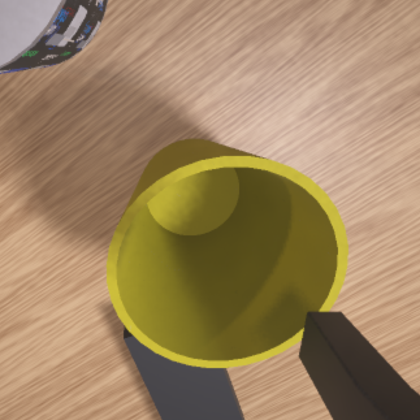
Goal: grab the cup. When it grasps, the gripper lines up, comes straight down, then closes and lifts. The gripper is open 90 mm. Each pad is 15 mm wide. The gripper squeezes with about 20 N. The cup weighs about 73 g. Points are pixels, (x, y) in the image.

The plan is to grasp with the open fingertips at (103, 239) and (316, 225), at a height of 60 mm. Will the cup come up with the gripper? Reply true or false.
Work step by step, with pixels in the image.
Way in: clear.
The fingers overlap it by 34 mm from their tips.
Width at the pads: 80 mm
Once gripped, the pads press on it about 10° from head-on.
Weight: about 73 g
Center of mass: (203, 220), 2 mm horizontally from the middle of where it's gripped
The pads can hold that.
Answer: true
